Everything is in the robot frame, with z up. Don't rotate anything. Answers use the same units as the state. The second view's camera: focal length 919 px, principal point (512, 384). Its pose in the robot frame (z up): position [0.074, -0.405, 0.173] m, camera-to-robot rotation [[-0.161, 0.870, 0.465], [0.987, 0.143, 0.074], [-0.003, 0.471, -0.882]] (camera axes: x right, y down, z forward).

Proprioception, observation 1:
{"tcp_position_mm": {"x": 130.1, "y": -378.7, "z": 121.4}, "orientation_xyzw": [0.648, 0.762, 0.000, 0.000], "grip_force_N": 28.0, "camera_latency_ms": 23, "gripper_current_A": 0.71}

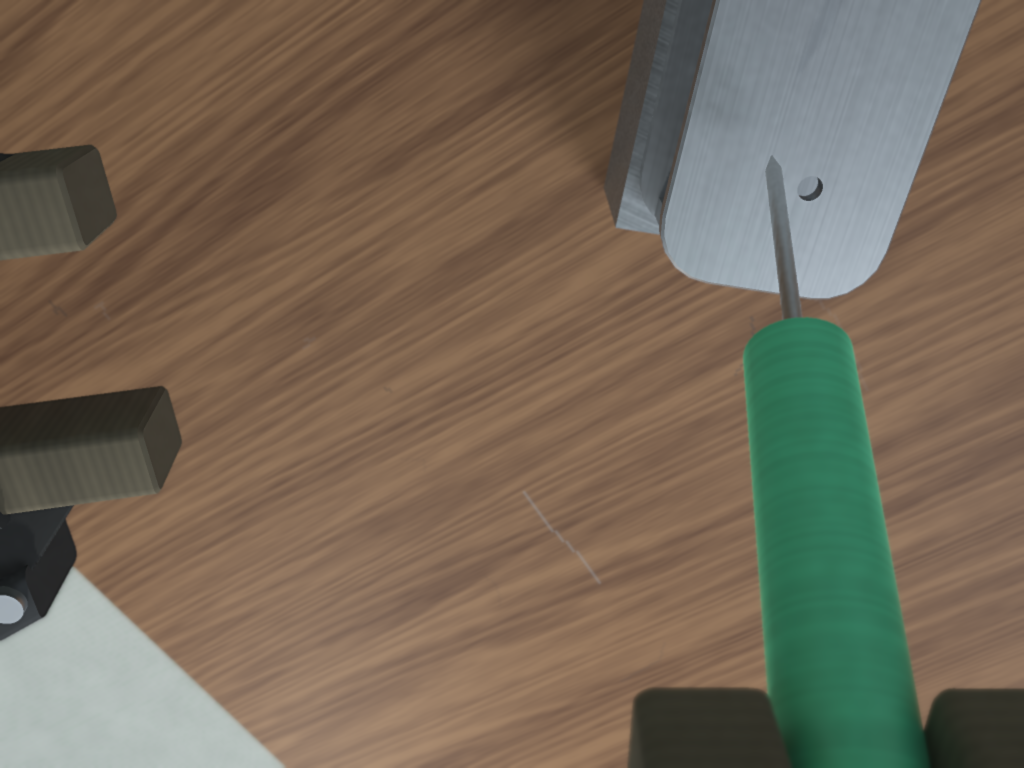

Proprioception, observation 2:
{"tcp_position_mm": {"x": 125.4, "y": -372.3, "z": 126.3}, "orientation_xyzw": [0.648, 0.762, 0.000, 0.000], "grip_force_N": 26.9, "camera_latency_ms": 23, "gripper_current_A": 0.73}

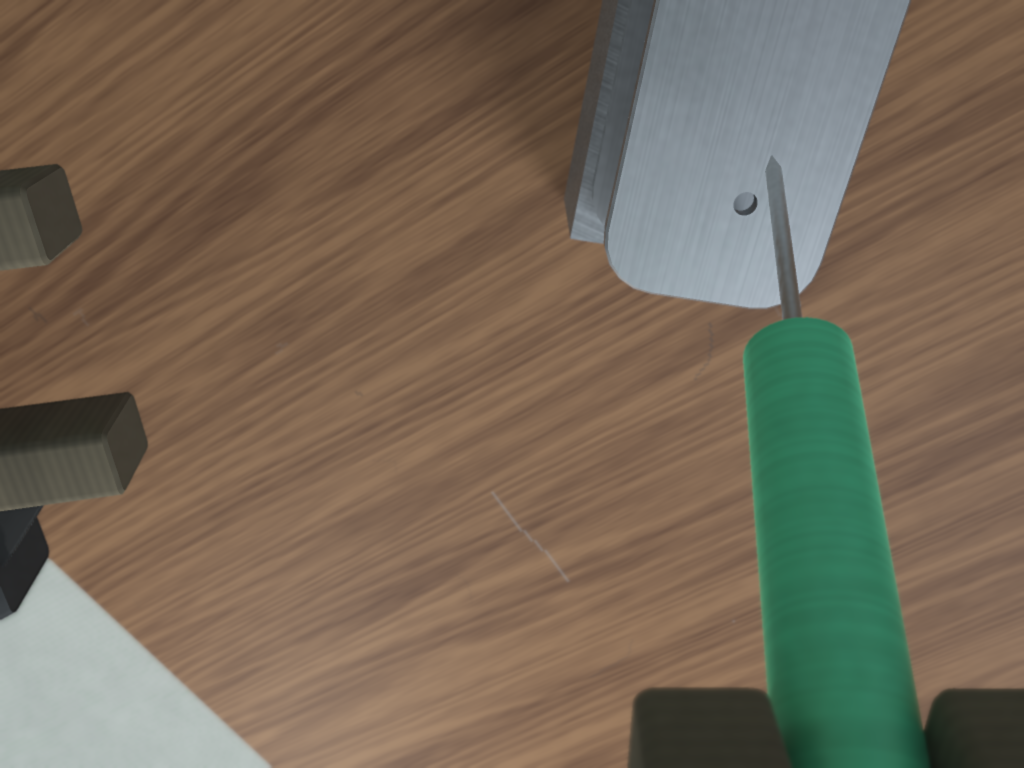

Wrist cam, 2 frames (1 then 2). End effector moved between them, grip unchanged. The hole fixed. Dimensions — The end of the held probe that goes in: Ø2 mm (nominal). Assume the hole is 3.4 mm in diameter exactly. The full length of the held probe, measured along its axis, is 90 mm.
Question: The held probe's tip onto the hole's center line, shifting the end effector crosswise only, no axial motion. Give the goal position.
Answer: {"x": 134.3, "y": -371.0, "z": 126.3}
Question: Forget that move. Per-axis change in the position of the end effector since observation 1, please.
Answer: {"x": -4.7, "y": 6.4, "z": 4.9}
